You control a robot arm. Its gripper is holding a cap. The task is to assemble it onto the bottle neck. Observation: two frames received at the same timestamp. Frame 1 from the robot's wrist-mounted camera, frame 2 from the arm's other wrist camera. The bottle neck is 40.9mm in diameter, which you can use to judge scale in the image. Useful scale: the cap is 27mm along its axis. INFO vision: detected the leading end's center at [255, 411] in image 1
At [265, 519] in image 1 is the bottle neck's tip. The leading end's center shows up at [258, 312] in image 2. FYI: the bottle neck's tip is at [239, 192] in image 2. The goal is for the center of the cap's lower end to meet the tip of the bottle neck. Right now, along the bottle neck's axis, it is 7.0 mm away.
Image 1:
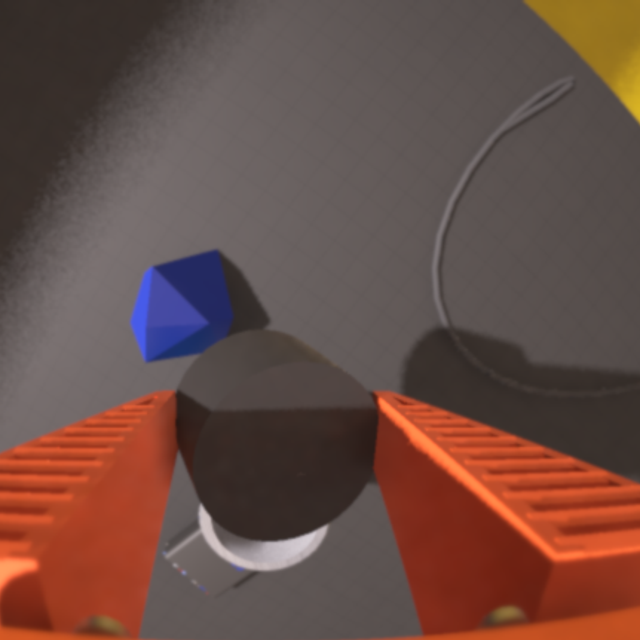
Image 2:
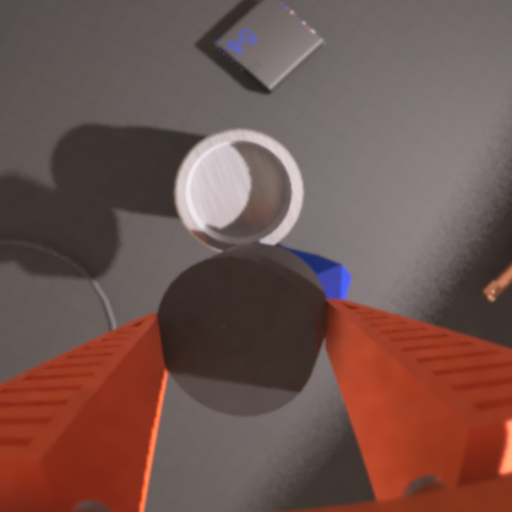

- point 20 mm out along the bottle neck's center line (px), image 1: [266, 558]
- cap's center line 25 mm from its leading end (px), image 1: [288, 454]
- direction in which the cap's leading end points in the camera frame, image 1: [-0.30, -0.41, 0.86]
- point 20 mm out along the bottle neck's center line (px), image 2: [240, 195]
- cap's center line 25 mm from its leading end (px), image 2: [235, 338]
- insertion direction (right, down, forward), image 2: [0.00, -0.36, 0.93]
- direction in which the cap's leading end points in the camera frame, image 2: [0.31, -0.33, 0.89]
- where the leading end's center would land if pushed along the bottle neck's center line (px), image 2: [257, 306]
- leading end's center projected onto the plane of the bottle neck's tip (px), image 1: [255, 402]
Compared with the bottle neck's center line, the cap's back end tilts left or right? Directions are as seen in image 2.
left
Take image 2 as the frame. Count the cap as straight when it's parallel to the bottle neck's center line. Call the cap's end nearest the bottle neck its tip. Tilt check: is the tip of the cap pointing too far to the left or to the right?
right
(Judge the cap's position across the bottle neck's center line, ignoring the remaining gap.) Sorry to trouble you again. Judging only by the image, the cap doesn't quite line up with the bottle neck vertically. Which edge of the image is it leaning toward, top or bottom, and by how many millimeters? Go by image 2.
Bottom, 37.7 mm
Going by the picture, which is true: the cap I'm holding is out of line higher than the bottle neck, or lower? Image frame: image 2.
lower
